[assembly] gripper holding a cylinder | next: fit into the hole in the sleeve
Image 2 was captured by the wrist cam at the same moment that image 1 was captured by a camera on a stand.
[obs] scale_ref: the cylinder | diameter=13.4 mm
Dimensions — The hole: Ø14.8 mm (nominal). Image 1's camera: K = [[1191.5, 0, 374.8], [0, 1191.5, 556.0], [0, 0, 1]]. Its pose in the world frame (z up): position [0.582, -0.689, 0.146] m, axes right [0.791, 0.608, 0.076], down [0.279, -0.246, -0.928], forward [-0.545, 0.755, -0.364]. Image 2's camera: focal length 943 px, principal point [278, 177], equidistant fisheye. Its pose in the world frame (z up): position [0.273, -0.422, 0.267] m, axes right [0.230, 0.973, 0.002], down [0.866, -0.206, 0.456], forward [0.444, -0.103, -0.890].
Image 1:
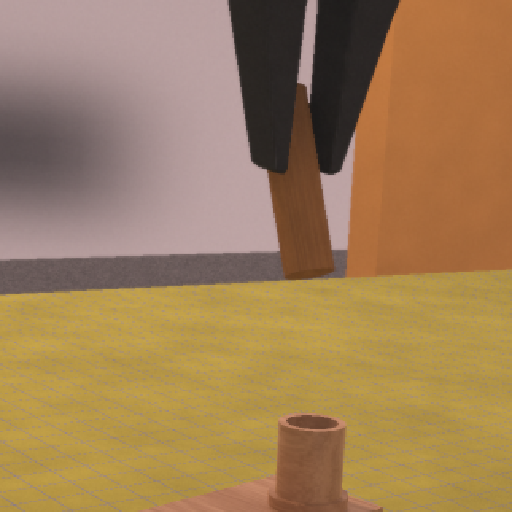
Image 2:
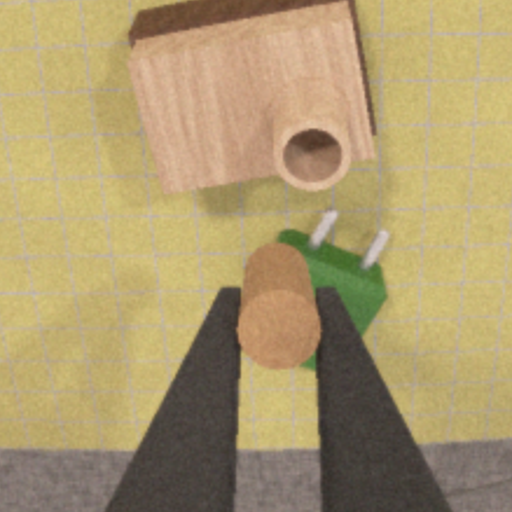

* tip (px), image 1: [309, 274]
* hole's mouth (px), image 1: [312, 422]
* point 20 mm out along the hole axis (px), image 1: [316, 352]
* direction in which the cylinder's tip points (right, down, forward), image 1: [0.15, 0.99, 0.07]
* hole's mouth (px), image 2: [312, 156]
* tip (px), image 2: [276, 273]
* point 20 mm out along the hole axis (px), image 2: [315, 194]
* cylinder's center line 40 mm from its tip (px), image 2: [278, 319]
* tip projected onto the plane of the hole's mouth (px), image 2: [276, 180]
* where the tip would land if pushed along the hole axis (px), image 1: [300, 431]
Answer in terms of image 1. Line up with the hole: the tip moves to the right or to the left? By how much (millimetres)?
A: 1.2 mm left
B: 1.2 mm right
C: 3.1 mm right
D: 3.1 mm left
C
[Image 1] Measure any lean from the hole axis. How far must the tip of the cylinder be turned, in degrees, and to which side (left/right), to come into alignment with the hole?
12 degrees, left
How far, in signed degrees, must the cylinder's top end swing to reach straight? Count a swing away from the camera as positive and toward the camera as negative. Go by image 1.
-18°
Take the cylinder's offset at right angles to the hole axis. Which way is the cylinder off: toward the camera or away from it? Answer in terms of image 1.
Toward the camera, 10.9 mm.
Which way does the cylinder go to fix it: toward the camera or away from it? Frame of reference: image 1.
Away from the camera, 10.9 mm.
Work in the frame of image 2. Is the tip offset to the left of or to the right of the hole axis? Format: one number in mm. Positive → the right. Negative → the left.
-9.3
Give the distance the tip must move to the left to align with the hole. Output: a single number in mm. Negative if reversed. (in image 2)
-9.3
